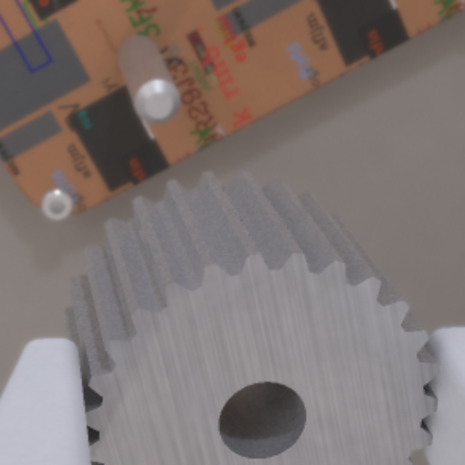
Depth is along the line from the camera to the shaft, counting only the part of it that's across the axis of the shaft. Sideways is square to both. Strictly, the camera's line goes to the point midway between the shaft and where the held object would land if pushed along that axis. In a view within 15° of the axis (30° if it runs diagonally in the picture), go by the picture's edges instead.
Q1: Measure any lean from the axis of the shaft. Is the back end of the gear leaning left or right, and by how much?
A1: Right, 2°
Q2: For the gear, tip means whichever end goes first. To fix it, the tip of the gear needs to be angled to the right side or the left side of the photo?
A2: It needs to be angled to the right side.
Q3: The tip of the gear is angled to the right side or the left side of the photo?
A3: It is angled to the left side.
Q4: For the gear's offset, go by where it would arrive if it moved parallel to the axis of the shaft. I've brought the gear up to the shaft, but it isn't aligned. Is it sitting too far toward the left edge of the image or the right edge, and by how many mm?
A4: The left edge, 3 mm
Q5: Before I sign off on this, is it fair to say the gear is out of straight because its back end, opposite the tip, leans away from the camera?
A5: No
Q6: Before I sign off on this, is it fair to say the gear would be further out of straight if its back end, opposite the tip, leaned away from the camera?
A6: No
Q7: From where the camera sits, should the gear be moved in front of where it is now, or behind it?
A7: behind
